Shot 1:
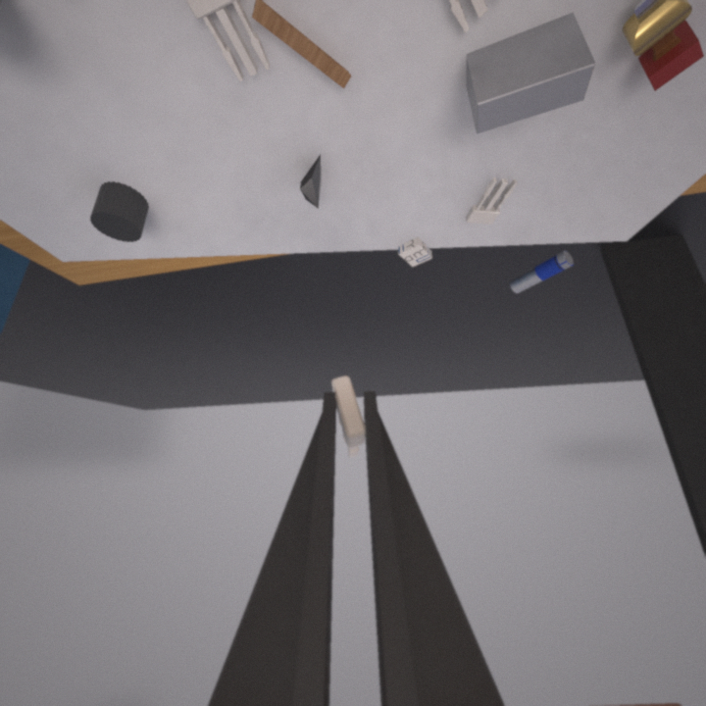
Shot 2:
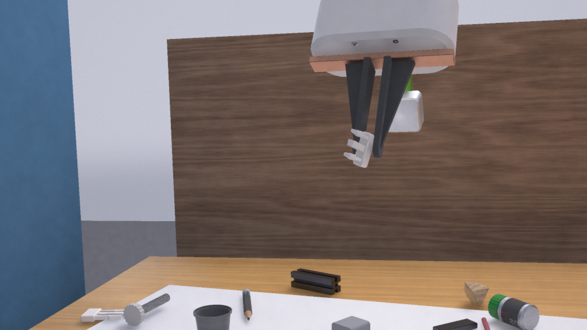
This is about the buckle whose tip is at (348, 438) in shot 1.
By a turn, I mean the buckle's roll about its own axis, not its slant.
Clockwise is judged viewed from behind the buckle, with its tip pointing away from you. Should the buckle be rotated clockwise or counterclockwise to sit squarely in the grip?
Clockwise
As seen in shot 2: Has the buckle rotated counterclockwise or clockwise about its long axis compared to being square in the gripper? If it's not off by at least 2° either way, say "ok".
Clockwise
